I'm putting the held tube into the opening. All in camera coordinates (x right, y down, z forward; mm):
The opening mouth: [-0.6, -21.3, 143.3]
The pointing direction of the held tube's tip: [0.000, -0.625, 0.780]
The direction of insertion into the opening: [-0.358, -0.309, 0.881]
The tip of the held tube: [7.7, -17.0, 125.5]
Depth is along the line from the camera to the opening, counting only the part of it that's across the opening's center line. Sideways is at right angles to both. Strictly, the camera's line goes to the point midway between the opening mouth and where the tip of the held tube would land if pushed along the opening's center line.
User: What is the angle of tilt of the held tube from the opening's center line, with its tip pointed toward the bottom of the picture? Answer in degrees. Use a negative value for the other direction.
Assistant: -27

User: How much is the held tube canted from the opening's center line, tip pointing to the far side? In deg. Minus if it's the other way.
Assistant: 10

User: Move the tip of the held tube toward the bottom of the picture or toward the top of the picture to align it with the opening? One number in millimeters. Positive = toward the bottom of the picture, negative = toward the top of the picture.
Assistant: 2
